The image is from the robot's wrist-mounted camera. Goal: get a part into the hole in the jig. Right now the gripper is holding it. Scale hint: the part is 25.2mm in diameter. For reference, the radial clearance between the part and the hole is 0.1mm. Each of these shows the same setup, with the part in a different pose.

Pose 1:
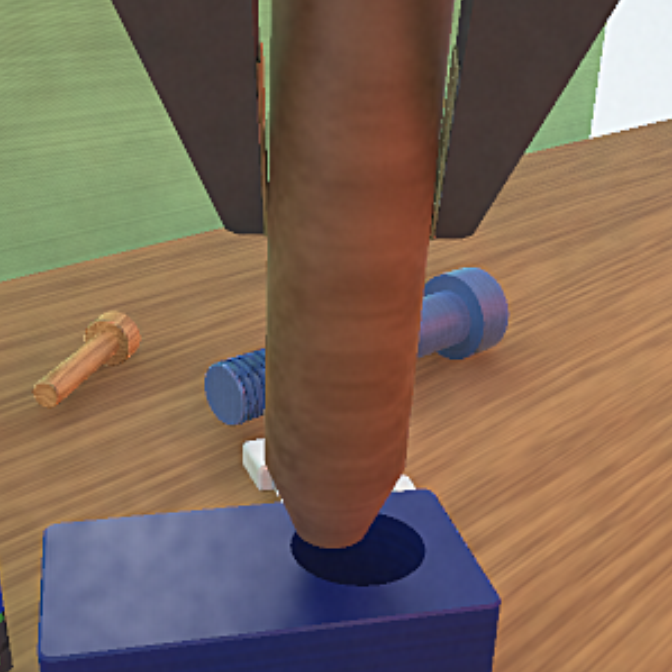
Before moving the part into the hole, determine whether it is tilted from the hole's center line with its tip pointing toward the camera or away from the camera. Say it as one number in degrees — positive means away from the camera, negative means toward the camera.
4.2
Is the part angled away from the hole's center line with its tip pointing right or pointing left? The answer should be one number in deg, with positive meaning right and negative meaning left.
-1.4
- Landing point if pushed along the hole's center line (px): [330, 545]
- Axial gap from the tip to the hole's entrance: 4.3 mm

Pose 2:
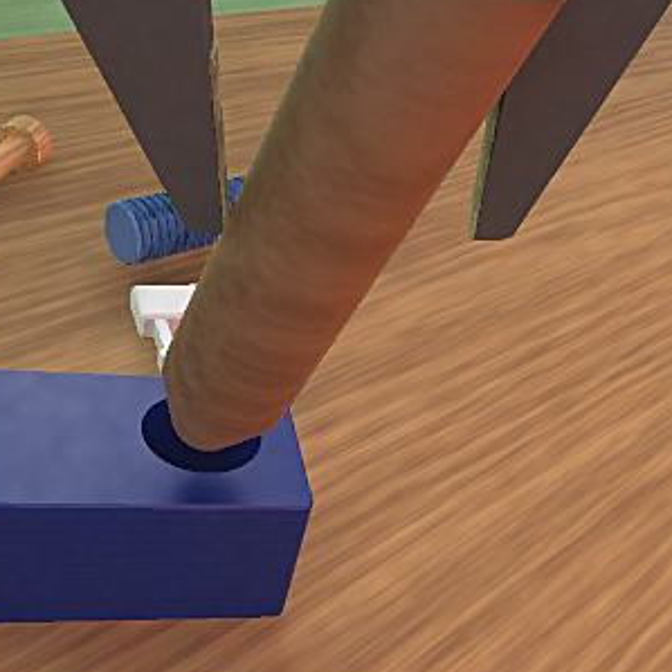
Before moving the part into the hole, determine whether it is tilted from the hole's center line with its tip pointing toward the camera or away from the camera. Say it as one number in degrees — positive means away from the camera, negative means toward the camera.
15.4
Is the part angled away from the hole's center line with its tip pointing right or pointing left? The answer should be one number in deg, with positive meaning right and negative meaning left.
-11.5
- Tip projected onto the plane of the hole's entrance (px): [199, 450]
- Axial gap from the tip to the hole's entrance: 7.8 mm

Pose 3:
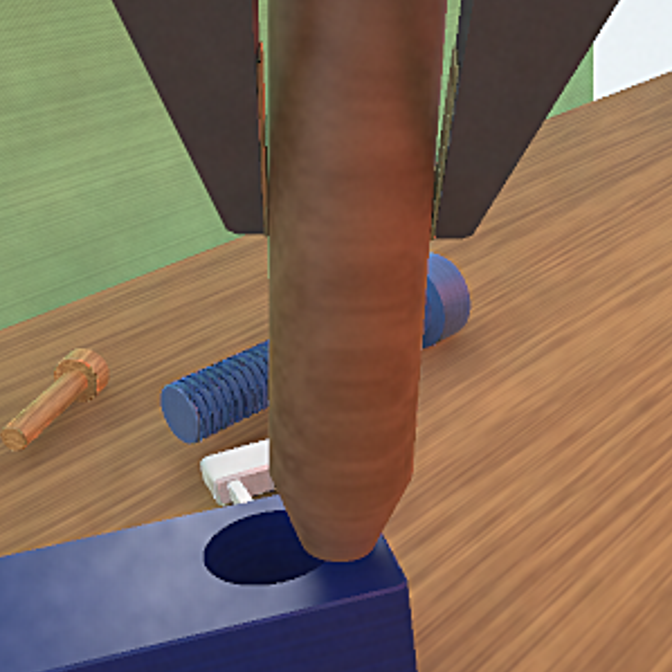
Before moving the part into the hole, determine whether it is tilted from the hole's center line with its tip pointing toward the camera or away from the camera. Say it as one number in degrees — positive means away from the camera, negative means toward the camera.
1.0
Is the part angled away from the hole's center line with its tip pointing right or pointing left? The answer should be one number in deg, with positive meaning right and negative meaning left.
-8.7
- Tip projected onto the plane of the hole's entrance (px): [339, 550]
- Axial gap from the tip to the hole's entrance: 2.0 mm

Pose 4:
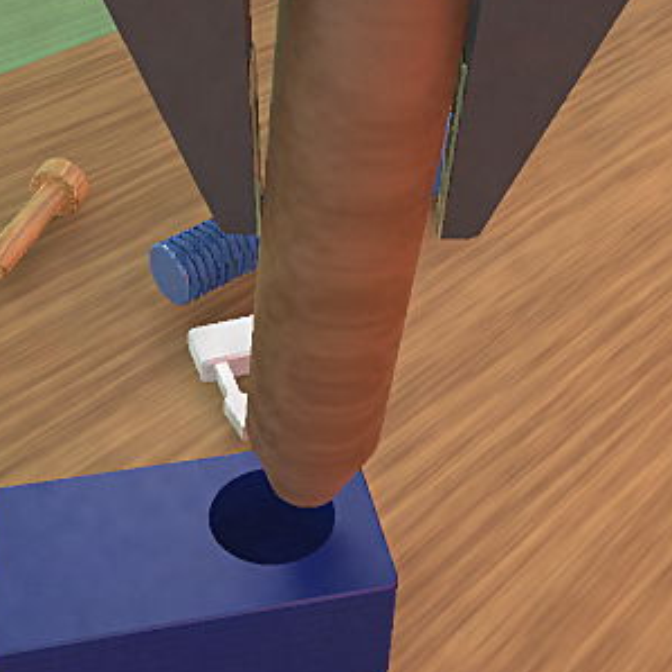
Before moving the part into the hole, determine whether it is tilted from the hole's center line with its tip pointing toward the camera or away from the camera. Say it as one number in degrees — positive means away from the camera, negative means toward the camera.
-0.4
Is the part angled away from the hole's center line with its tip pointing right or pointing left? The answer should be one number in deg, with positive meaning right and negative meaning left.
-5.7
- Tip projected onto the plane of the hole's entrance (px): [305, 507]
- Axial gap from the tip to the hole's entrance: 7.8 mm

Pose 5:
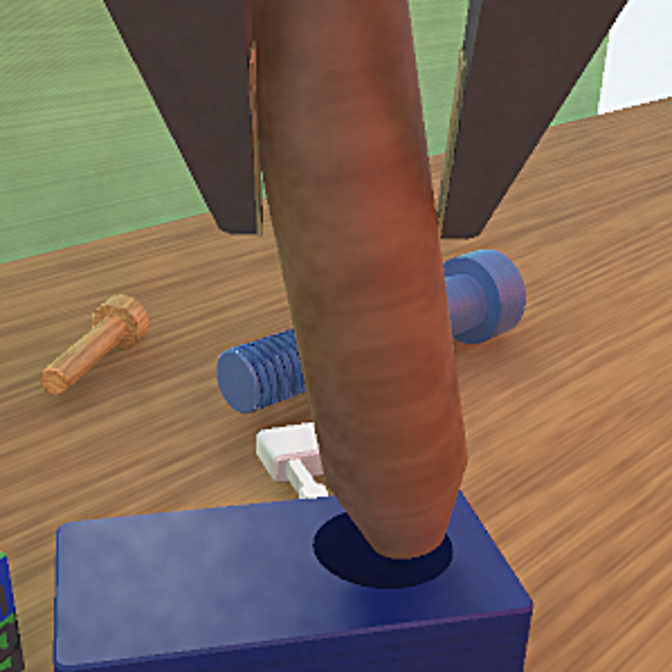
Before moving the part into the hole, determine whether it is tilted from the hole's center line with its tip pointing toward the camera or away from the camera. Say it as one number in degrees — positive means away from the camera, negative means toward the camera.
-0.9
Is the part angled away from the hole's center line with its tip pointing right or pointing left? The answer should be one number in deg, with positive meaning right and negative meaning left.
11.8
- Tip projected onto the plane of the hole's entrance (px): [407, 544]
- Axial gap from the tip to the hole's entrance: 1.5 mm

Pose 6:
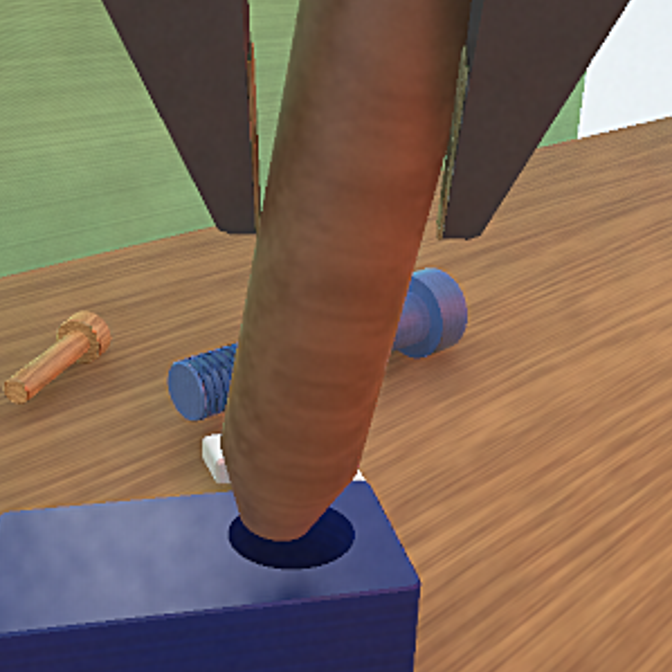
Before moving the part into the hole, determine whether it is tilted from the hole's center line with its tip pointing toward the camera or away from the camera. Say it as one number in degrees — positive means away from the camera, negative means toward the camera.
5.6
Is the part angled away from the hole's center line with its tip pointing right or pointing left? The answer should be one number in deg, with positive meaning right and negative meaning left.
-10.3
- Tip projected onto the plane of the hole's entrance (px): [274, 560]
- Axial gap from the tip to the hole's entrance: 9.7 mm

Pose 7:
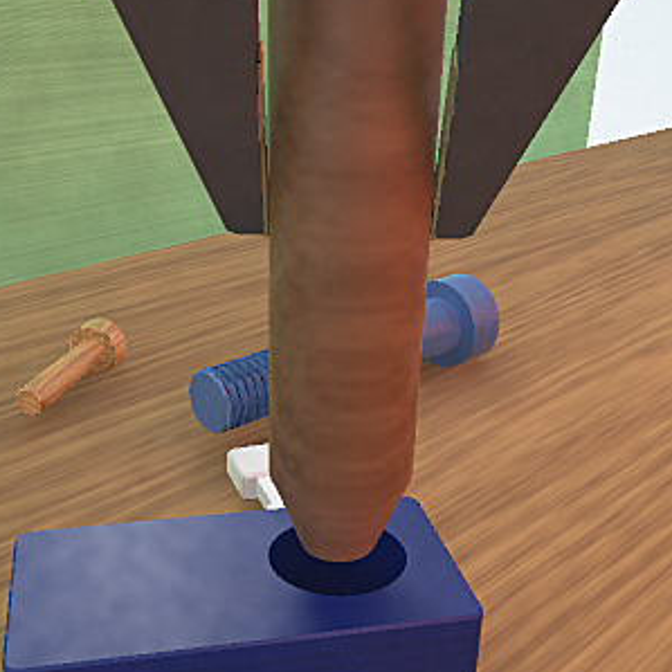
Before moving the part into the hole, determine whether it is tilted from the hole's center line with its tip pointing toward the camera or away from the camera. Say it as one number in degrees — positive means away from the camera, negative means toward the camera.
0.0
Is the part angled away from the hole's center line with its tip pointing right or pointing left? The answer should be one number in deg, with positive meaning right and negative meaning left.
0.0
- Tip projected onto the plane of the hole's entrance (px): [337, 554]
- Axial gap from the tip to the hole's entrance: 3.0 mm

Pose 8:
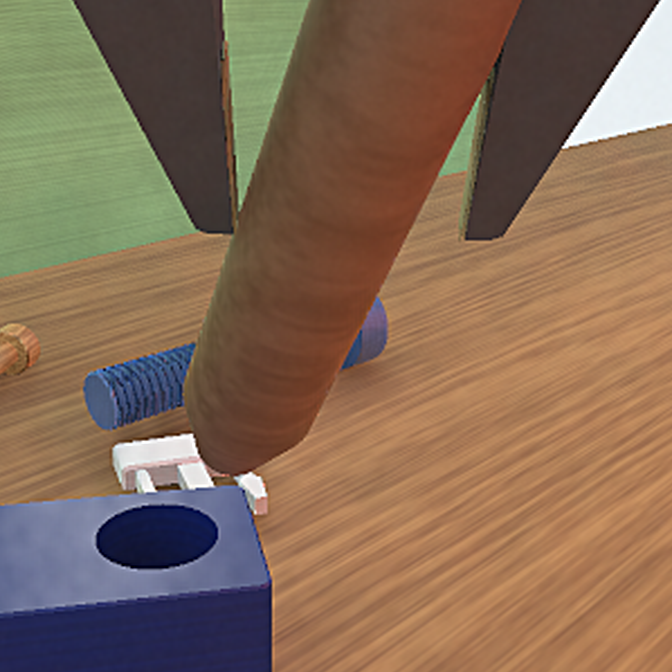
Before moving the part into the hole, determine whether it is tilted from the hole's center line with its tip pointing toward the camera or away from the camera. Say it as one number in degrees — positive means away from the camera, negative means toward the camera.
26.1
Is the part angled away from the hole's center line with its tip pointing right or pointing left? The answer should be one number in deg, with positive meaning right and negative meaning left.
-13.7
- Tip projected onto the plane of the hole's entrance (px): [231, 537]
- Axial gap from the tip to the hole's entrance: 20.9 mm
